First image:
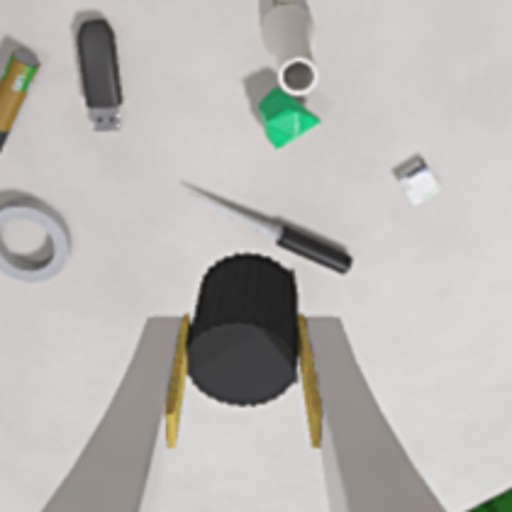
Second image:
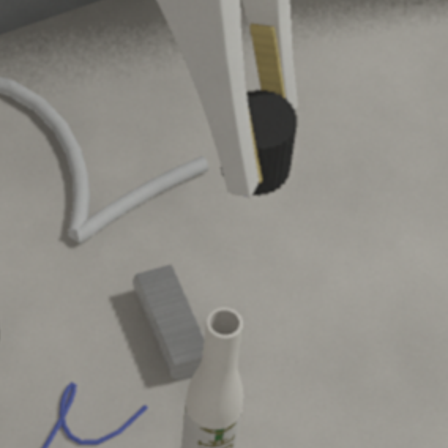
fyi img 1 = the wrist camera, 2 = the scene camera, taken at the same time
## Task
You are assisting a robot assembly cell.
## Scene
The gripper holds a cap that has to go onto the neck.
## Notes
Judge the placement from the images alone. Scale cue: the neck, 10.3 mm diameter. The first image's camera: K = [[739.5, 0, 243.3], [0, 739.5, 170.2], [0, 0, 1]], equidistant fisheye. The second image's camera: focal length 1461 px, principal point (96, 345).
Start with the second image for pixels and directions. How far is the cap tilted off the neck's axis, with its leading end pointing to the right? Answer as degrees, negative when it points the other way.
+1.1
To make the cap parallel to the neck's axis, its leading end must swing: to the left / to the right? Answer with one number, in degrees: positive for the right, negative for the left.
-1.1
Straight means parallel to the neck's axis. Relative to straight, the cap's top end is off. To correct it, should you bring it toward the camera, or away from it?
away
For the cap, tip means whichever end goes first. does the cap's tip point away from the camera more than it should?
yes
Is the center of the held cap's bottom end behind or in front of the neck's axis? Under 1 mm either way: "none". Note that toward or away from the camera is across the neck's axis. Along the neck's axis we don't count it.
In front
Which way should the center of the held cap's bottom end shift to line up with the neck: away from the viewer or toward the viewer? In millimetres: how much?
15 mm away
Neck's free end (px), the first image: (298, 76)
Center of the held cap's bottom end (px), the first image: (248, 293)
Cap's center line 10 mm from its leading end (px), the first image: (244, 332)
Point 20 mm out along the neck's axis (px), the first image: (304, 103)
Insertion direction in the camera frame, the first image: [0.00, -0.44, 0.90]
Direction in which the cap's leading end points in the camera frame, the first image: [0.07, -0.44, 0.90]
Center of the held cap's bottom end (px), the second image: (255, 166)
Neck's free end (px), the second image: (224, 322)
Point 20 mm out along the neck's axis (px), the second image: (230, 282)
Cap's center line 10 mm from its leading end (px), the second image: (258, 140)
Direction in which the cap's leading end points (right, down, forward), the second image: [0.03, 0.48, 0.88]
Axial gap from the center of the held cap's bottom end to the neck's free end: 87 mm
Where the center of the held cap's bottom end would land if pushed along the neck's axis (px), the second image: (227, 368)
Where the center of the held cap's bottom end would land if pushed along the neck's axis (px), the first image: (246, 99)
